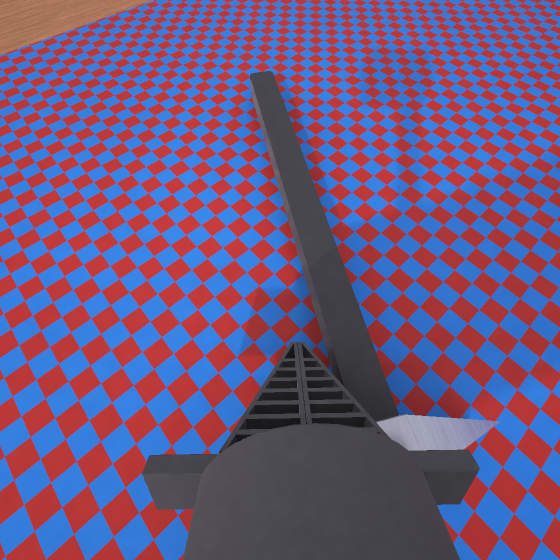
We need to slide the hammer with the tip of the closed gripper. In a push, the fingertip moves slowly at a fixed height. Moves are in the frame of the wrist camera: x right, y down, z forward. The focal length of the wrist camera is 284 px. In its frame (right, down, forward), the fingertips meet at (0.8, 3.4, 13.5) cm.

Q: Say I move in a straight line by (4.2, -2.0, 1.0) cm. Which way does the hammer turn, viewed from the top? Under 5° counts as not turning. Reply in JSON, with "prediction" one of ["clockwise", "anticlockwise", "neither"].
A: {"prediction": "clockwise"}
